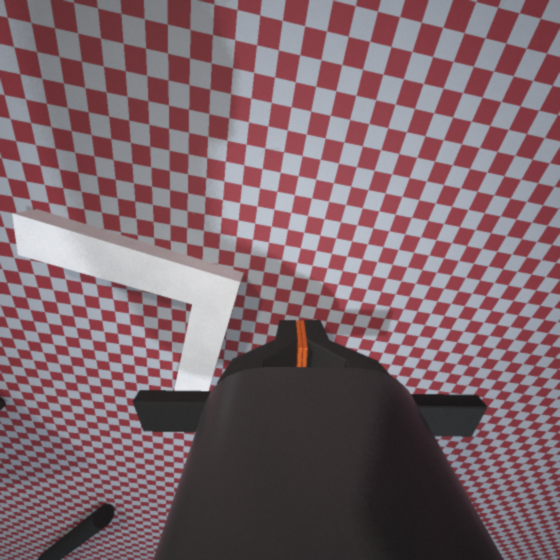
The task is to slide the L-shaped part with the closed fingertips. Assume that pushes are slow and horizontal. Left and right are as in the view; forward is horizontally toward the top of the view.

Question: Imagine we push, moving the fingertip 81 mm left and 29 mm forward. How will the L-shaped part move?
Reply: It slides, and turns counterclockwise by about 20° (seen from above).

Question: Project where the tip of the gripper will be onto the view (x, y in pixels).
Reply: [146, 288]
